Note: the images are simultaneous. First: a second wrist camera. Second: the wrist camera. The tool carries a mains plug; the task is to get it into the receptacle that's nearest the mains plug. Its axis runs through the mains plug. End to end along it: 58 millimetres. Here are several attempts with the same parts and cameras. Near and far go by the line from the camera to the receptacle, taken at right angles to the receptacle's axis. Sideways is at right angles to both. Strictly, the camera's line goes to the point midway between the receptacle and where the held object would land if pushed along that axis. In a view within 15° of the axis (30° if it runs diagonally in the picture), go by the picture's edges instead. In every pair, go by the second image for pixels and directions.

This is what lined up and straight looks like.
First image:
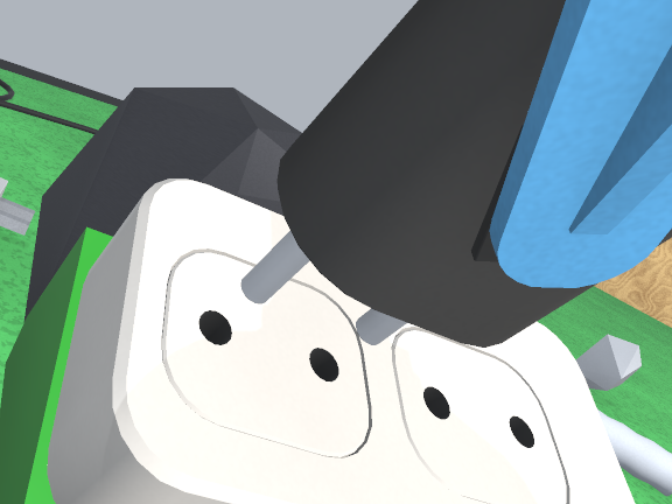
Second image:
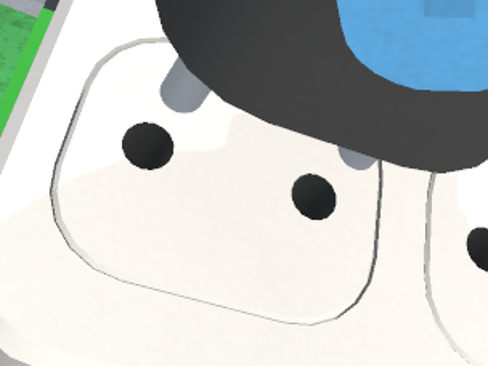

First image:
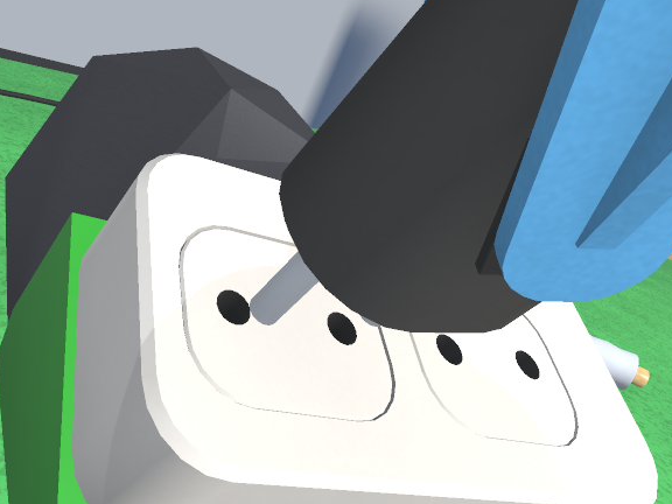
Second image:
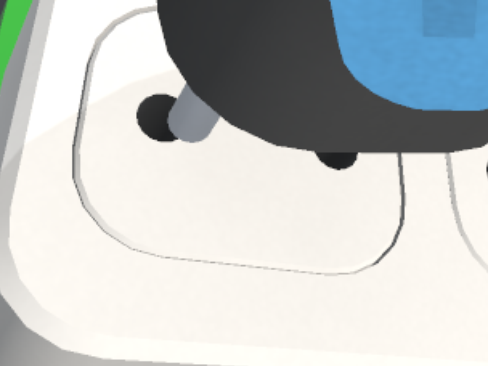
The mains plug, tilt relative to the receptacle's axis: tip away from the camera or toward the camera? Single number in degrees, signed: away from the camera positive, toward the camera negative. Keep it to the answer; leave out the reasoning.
1

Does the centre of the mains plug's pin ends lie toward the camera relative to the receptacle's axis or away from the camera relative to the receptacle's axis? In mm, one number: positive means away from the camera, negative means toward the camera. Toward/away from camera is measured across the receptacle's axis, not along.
-0.7

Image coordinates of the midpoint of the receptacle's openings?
(253, 132)

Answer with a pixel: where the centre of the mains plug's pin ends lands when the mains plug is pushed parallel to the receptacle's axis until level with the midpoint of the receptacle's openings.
(264, 148)

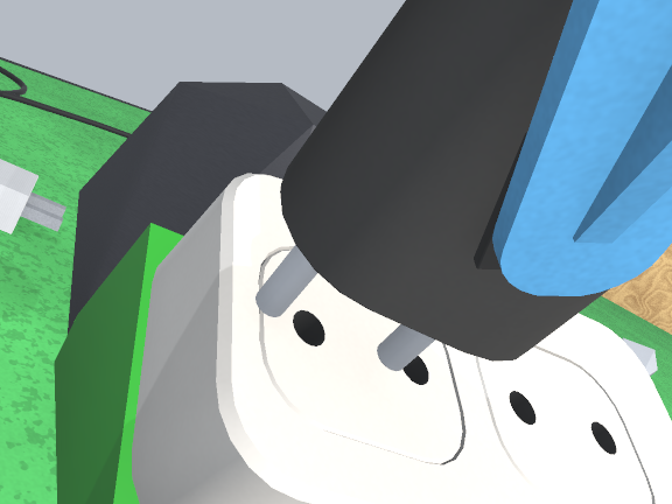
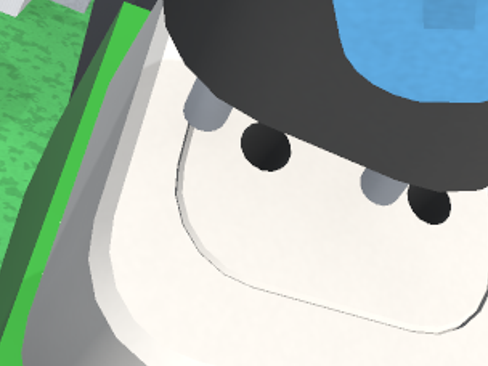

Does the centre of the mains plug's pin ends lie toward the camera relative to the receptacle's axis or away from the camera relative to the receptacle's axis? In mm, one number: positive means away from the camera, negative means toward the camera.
-4.2

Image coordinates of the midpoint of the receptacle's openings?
(350, 174)

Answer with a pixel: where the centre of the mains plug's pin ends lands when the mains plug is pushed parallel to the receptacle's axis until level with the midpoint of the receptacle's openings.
(286, 158)

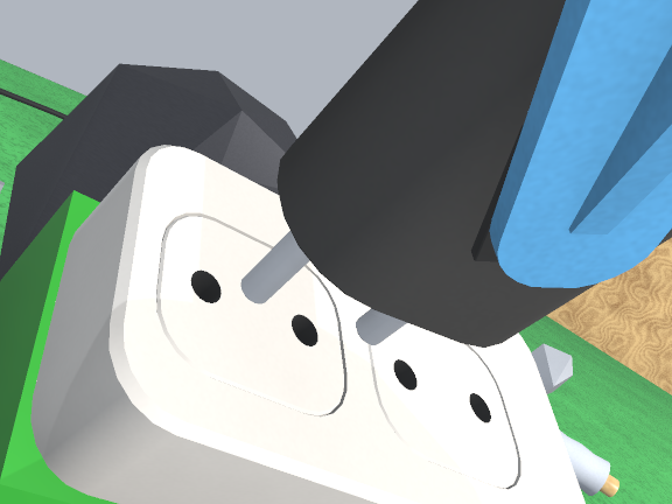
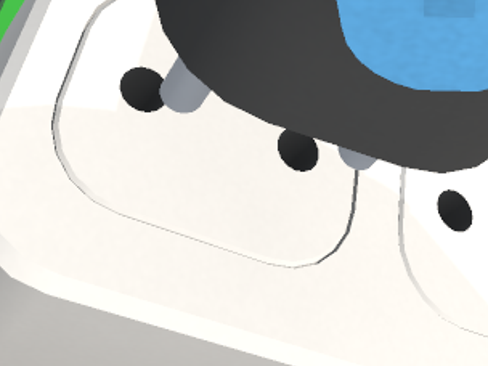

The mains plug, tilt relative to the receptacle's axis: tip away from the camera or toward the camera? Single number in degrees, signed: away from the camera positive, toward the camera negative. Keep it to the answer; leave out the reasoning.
3

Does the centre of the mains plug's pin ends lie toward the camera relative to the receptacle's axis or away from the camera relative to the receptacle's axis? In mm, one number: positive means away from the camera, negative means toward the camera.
-4.6

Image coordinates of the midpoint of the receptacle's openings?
(224, 120)

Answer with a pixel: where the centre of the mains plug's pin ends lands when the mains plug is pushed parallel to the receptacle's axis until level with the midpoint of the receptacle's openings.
(223, 170)

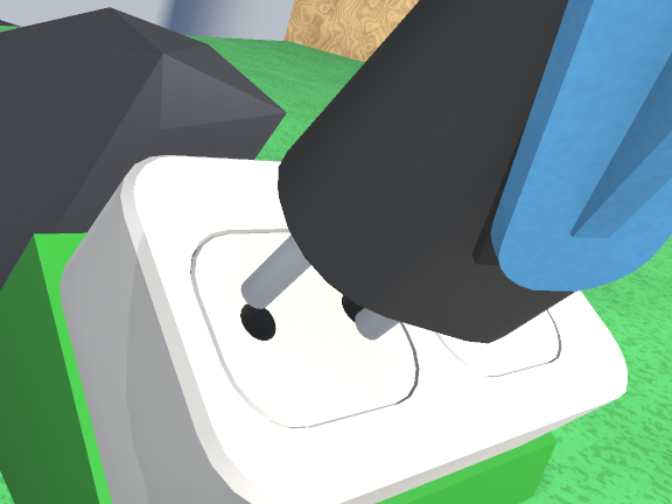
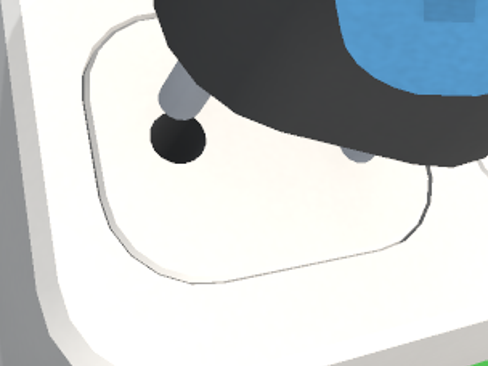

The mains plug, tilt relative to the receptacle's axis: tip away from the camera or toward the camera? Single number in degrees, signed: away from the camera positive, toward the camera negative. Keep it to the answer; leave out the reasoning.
0

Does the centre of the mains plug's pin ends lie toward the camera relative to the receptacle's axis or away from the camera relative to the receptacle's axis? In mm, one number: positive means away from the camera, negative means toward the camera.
0.2

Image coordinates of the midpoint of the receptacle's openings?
(269, 127)

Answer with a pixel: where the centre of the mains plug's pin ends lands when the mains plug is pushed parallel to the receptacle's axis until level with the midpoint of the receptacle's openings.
(269, 125)

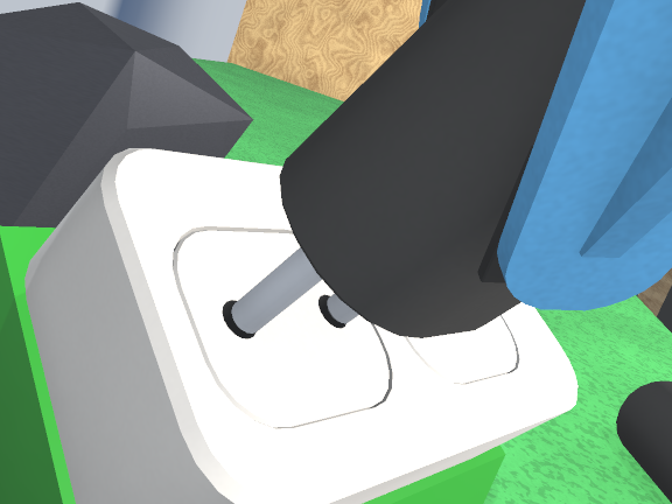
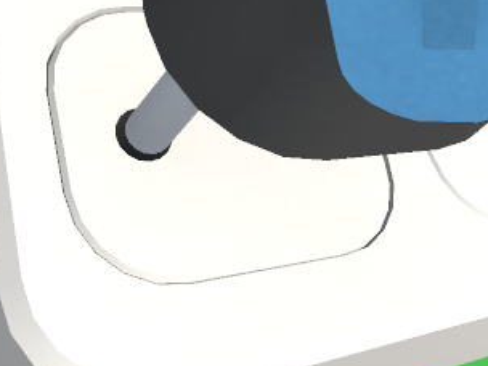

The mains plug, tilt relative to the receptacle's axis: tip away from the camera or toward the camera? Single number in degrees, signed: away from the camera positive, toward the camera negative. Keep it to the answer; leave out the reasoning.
0

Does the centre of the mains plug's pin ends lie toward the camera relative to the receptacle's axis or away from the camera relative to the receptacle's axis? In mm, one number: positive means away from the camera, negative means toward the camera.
-0.4

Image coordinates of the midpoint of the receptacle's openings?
(234, 128)

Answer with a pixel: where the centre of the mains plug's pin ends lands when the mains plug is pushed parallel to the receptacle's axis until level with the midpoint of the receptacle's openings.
(233, 132)
